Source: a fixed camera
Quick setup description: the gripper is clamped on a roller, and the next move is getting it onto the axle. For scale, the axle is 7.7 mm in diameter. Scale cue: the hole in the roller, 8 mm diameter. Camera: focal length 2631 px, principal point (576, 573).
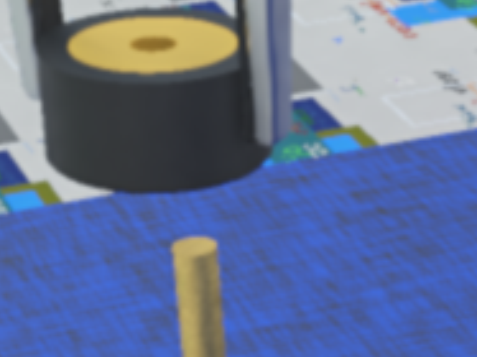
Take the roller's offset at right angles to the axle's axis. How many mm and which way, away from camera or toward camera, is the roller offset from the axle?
6.1 mm away from the camera.

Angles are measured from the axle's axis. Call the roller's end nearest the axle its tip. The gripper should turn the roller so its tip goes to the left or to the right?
So the tip goes to the right.

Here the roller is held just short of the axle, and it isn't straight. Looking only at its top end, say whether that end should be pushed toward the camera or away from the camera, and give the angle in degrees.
Toward the camera, 2°

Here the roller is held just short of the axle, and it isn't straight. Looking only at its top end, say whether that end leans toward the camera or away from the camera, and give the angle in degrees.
Away from the camera, 2°

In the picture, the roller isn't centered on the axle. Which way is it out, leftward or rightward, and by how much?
Leftward, 4.5 mm
